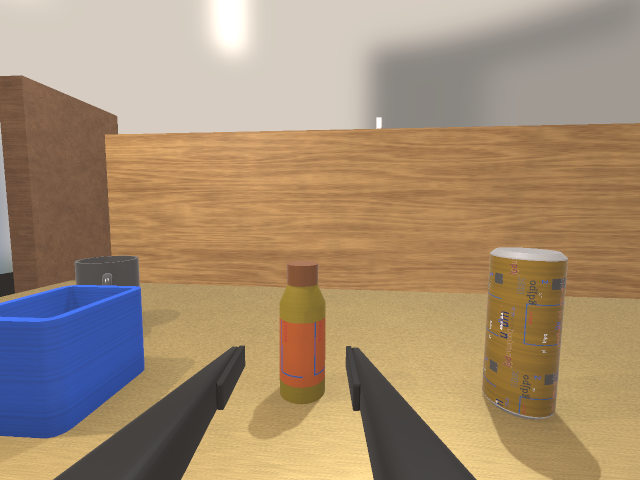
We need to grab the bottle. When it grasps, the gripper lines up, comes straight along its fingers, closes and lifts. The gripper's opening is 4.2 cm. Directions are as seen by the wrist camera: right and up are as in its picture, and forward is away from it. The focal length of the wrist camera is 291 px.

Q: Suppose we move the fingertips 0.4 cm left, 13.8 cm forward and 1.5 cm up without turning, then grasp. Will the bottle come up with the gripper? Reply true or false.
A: true

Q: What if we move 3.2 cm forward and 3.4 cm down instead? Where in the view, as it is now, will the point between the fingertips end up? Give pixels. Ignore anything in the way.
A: (300, 395)

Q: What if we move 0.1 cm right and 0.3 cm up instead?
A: (297, 348)

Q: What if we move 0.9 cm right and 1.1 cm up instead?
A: (317, 328)

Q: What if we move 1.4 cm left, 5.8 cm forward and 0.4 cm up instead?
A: (281, 311)

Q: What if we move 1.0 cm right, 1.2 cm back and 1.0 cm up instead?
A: (319, 341)

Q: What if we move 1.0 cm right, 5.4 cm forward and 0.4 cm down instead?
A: (320, 327)

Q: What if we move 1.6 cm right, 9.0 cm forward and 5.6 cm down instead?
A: (327, 383)

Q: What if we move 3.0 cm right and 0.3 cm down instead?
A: (368, 362)
